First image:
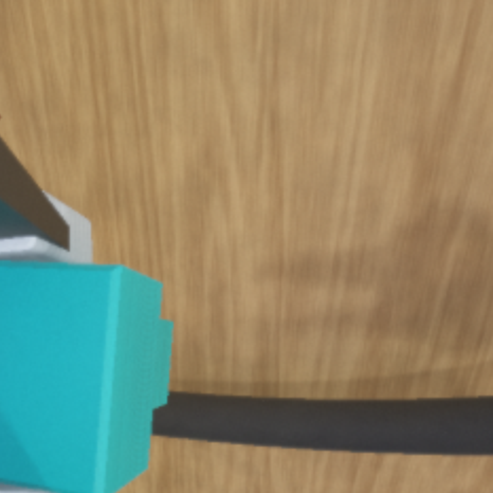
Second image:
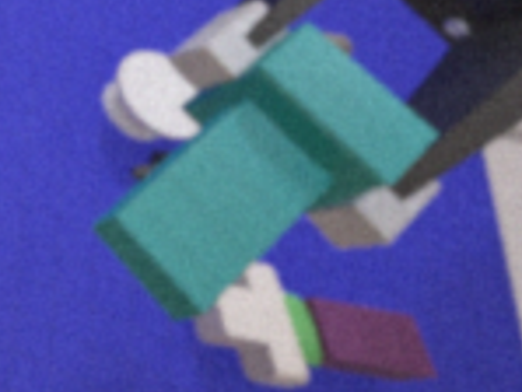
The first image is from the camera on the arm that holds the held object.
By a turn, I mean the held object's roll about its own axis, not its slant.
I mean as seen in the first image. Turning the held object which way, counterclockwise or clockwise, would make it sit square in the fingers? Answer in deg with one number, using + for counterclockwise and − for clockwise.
7
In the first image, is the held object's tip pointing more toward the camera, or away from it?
away
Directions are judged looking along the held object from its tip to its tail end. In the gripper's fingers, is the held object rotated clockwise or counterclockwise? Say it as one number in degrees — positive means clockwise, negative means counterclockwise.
-7
